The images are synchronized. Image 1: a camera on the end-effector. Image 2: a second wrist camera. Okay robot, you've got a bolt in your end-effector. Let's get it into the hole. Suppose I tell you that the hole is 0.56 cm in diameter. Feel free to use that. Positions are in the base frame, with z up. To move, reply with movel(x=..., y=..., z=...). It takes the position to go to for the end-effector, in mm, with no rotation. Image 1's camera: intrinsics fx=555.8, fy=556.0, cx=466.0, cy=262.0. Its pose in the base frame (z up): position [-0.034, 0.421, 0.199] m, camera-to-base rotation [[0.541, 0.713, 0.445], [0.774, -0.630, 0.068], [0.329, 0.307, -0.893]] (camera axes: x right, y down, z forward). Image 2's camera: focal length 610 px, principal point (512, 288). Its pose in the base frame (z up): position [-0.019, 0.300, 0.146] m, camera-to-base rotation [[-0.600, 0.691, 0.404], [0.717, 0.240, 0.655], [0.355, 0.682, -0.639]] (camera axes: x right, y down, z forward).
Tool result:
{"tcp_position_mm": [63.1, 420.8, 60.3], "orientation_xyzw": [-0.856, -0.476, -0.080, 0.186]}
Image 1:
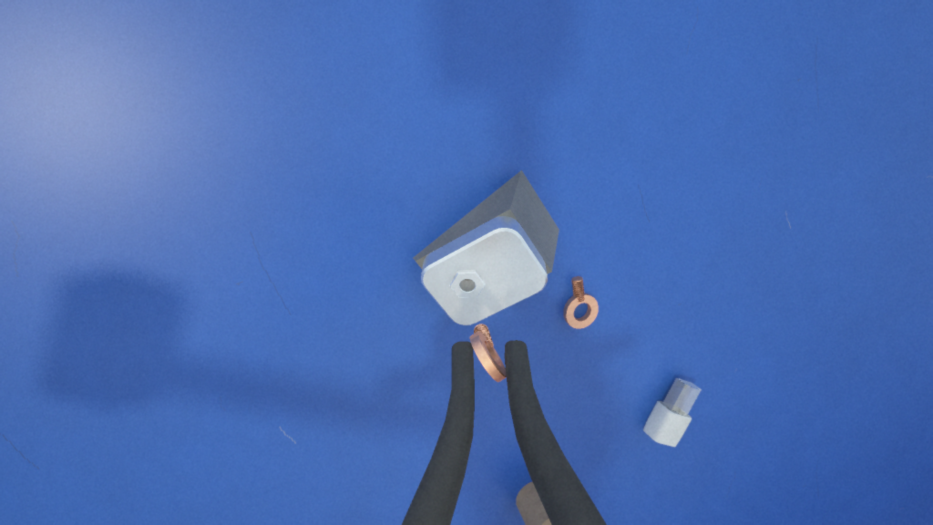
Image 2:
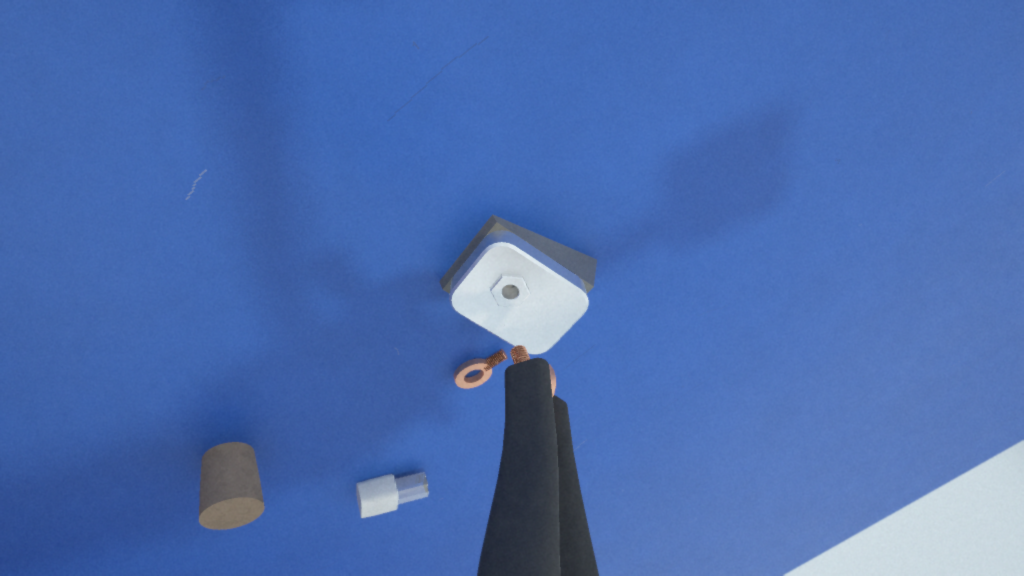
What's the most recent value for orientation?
[-0.856, -0.476, -0.080, 0.186]
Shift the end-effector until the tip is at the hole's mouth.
movel(x=60.5, y=427.5, z=35.7)
